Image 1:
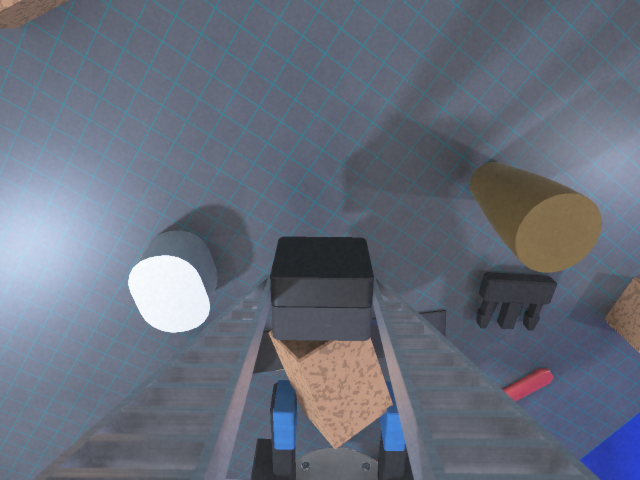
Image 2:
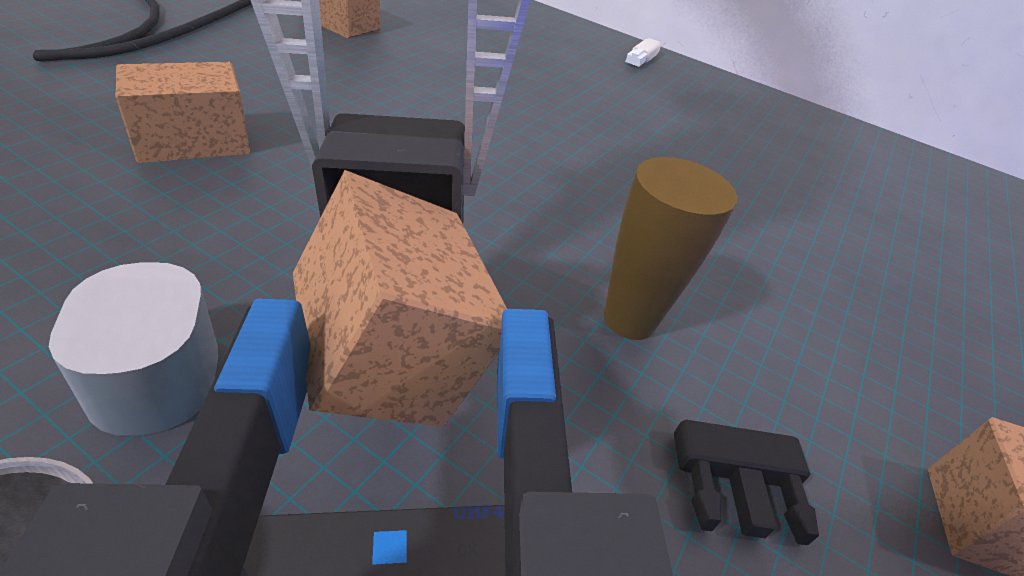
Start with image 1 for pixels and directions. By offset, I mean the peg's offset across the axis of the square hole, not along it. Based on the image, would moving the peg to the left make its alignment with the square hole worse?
Yes

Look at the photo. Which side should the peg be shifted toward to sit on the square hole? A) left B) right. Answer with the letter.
B

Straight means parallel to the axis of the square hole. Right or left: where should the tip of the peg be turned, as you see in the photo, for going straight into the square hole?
right

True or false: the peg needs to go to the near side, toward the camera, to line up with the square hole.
True

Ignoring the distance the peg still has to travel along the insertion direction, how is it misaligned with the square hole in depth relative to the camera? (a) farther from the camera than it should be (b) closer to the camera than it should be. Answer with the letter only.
a

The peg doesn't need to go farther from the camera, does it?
No, it doesn't.

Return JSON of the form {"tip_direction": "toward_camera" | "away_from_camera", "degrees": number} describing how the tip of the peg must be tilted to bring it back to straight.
{"tip_direction": "toward_camera", "degrees": 2.0}
